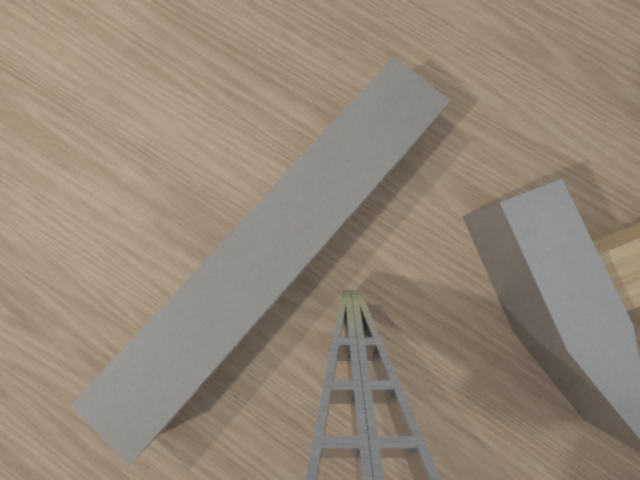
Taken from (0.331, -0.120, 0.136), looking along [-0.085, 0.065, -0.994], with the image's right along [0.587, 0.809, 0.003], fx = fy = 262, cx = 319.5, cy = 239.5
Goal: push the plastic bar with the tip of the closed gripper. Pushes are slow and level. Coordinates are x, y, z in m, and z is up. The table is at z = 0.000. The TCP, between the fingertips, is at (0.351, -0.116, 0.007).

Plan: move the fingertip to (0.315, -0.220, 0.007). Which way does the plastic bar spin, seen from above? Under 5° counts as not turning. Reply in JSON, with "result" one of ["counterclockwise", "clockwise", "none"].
{"result": "clockwise"}

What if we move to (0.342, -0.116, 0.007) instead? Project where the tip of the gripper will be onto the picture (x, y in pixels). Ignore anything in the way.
(338, 282)

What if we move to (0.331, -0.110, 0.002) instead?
(335, 257)
